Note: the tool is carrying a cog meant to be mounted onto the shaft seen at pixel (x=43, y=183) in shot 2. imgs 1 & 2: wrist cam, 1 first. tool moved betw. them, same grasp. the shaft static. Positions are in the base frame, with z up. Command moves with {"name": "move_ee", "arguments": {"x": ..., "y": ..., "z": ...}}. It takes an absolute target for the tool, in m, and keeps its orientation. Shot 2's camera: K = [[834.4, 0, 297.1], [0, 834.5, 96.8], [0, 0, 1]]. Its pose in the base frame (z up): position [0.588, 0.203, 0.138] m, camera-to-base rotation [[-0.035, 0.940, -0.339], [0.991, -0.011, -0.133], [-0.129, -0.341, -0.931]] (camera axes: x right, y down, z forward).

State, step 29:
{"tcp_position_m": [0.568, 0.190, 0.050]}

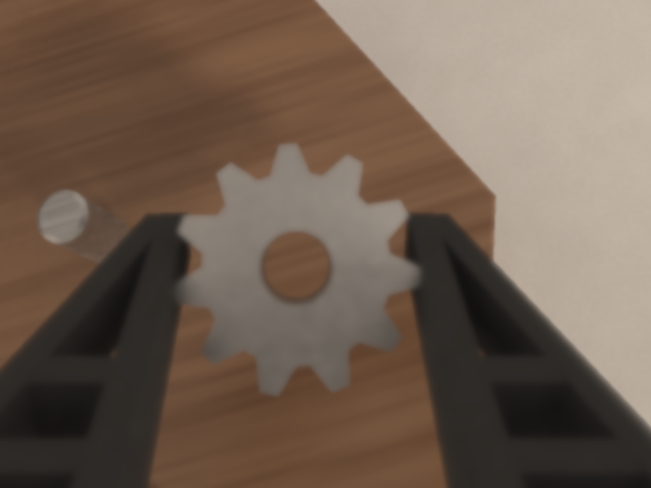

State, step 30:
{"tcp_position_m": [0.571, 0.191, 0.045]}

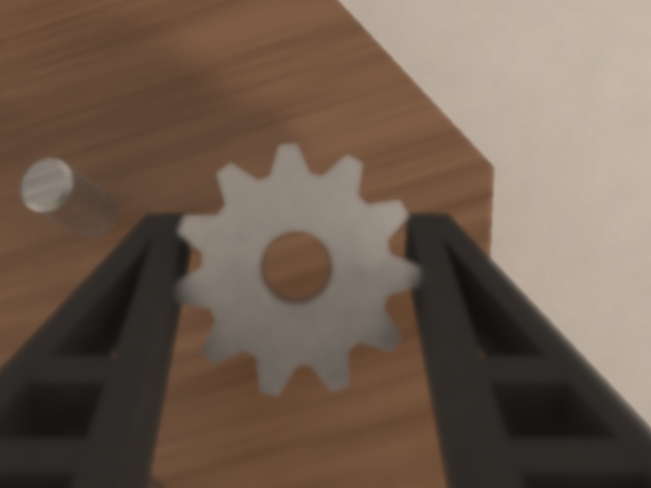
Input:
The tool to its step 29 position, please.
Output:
{"name": "move_ee", "arguments": {"x": 0.568, "y": 0.190, "z": 0.050}}
